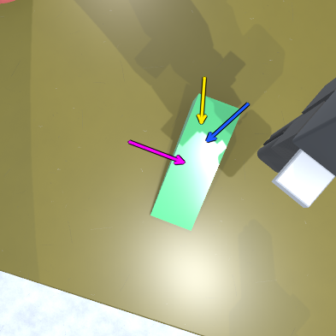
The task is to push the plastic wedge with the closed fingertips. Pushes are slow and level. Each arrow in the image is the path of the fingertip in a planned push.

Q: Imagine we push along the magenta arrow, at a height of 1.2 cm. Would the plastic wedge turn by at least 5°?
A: Yes.
